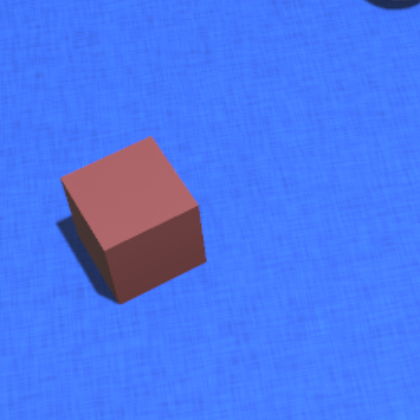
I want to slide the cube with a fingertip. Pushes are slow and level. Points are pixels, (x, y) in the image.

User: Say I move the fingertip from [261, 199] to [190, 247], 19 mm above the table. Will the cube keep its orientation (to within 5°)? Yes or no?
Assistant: No
